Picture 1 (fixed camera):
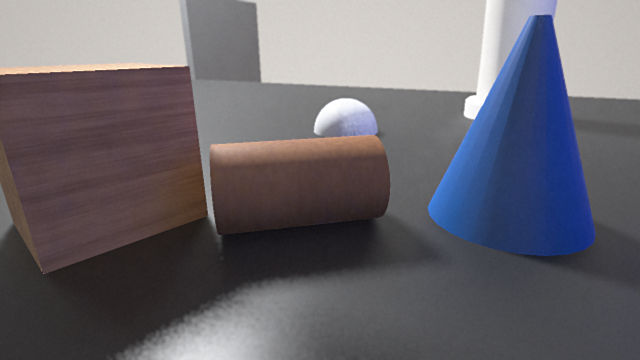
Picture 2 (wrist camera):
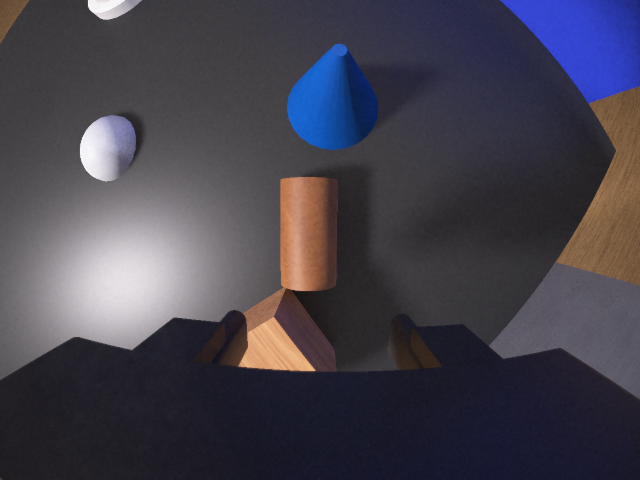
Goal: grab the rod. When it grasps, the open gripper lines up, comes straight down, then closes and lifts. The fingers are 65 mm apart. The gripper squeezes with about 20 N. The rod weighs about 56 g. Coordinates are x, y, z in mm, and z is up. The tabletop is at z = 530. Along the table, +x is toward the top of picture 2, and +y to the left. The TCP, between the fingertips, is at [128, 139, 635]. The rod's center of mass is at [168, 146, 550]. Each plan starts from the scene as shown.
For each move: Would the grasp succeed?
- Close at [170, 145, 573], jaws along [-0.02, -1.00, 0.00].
No.
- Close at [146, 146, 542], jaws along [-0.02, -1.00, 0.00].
Yes.
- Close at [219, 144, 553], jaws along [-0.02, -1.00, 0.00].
No.
